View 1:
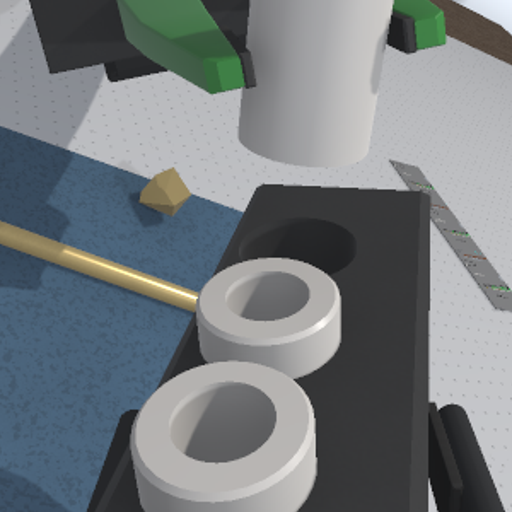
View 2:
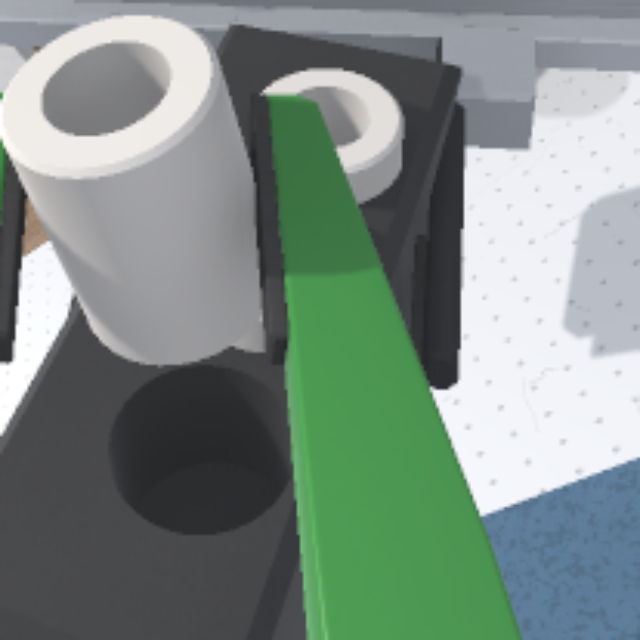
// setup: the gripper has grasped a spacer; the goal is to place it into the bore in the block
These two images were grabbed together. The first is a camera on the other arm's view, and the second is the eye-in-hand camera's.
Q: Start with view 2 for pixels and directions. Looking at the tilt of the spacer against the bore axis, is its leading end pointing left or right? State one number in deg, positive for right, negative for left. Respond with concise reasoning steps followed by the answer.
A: Leading end at (180, 279)
30 mm back along its center line: (108, 93)
If it were straight, that would be at (155, 87)
The difference has a component of 47.9 px left
At about 10.0 px/mm, that's 47.9 / 10.0 = 4.8 mm
Its tail end leans asin(4.8 / 30) = 9° that way, so its leading end points right
Answer: +9

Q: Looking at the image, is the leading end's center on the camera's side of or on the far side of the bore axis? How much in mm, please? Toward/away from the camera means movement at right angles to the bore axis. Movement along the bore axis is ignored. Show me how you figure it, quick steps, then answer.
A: View 2: leading end at (180, 279), bore at (201, 445)
View 1: leading end at (303, 141), bore at (298, 246)
Let g be the gap along the axis, d the offset away from view 2's camera, and s the offset to the right in view 2
s ≈ 0.0 mm
In view 2 it looks 18.2 mm out along the axis: 0.53 g + 0.85 d = 18.2
In view 1 it looks 18.5 mm out along the axis: 0.85 g - 0.5 d - 0.15 s = 18.5
Solving: g = 25.1 mm, d = 5.7 mm
Answer: 5.7 mm to the far side
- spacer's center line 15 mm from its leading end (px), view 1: (313, 58)
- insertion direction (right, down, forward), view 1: [0.04, 0.91, 0.41]
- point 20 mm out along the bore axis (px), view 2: (189, 348)
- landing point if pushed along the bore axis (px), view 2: (196, 404)
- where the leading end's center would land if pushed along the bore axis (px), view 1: (307, 262)

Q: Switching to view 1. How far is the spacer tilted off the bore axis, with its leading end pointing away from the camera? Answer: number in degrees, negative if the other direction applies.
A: -2
